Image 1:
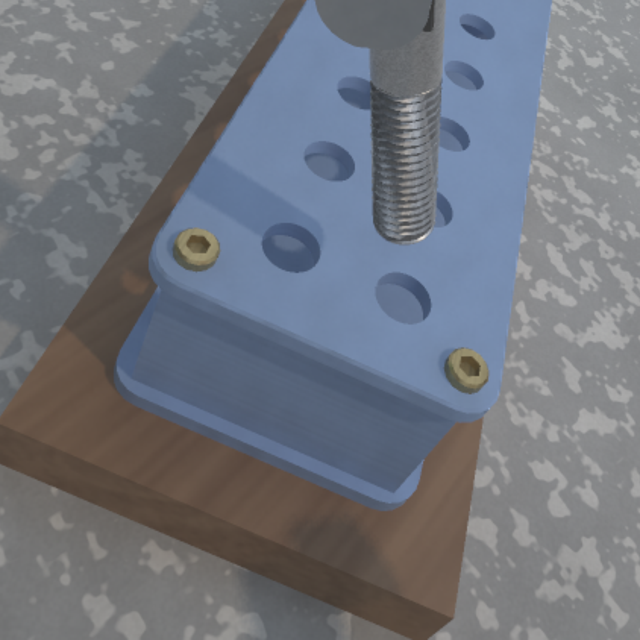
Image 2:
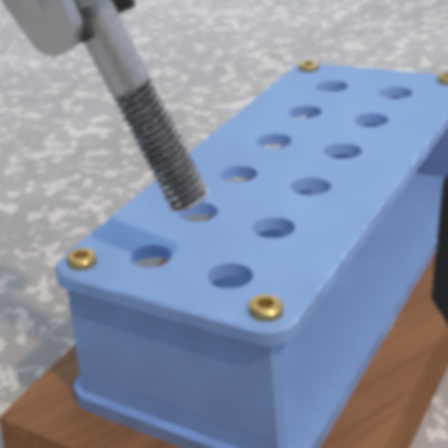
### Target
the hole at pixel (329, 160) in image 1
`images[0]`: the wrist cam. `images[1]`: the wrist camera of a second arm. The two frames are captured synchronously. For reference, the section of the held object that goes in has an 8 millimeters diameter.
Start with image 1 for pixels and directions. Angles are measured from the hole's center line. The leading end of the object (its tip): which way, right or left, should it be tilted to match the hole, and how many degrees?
Left, 20°
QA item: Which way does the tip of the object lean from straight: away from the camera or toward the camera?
The tip leans 7° away from the camera.
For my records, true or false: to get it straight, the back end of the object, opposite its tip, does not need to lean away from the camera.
False
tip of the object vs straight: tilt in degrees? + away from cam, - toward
+7°
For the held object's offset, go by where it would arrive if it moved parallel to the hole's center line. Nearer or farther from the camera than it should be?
nearer
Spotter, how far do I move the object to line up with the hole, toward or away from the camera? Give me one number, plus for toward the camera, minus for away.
-19.6 mm
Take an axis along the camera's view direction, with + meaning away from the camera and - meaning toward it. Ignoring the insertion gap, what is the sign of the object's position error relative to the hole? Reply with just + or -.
-
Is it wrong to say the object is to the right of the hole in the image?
No
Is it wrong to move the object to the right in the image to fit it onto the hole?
Yes
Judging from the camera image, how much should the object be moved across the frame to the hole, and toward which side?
13.2 mm toward the left
